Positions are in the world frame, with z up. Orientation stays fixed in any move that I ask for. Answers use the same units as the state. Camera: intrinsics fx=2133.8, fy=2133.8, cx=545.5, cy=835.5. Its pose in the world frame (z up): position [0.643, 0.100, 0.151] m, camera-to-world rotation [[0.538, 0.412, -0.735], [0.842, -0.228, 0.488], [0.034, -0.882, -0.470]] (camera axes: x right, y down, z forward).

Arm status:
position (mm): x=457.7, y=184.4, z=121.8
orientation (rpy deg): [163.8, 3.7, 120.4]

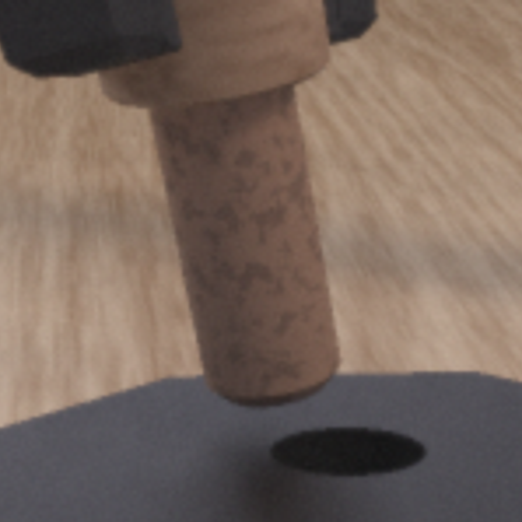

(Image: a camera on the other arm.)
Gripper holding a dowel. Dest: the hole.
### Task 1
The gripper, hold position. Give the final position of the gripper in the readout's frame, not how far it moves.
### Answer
x=457.7, y=184.4, z=121.8
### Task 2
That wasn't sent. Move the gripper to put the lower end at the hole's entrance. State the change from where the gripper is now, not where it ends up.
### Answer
x=12.1, y=1.5, z=-3.1
